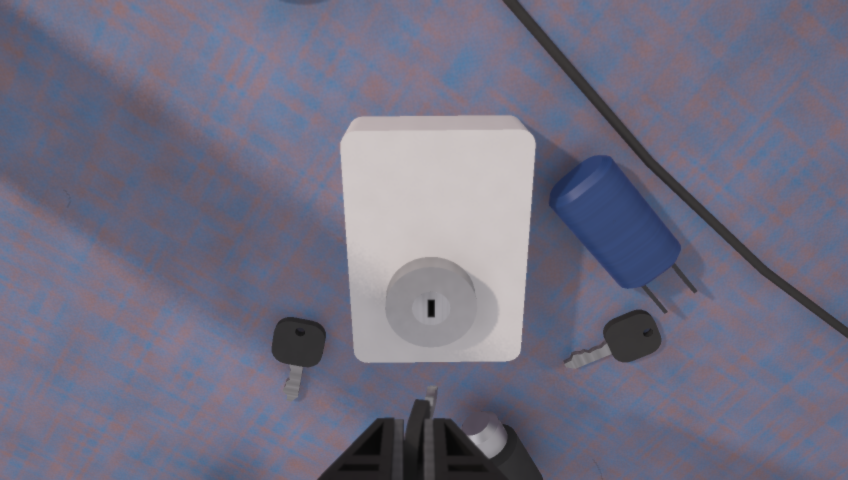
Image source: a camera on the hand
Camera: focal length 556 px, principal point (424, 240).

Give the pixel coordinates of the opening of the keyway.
(431, 308)
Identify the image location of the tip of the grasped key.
(433, 388)
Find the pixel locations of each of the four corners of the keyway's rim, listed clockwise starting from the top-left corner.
(427, 299), (435, 299), (435, 317), (427, 317)
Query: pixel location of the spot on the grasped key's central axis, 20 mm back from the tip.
(422, 427)
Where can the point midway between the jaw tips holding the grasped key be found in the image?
(413, 441)
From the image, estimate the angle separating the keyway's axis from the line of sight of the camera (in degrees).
30
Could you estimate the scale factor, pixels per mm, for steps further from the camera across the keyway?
2.6
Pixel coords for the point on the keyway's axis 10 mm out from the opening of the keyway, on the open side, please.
(431, 324)
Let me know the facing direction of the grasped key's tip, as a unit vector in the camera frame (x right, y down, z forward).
[0.16, -0.25, 0.96]
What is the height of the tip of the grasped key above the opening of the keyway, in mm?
26.3
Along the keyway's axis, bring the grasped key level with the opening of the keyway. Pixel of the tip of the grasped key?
(431, 339)
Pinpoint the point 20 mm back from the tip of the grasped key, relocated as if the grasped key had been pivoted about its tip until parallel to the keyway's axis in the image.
(435, 437)
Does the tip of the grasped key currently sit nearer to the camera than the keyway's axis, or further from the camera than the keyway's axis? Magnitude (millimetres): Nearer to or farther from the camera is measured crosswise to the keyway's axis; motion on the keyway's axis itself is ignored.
11.8 mm further
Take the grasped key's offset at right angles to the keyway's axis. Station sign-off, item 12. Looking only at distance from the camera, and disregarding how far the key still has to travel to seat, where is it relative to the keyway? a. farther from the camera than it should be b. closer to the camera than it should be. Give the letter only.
a
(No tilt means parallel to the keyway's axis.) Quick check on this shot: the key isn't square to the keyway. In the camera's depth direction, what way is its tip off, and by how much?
Away from the camera, 9°
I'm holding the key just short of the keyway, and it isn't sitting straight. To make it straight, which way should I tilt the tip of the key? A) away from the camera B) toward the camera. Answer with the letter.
B
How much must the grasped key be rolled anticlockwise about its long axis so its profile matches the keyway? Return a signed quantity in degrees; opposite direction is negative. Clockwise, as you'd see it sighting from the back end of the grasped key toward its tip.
+1
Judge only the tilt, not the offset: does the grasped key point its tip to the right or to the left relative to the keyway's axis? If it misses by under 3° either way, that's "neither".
right
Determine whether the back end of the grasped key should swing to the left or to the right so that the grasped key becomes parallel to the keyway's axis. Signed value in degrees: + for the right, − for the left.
+9
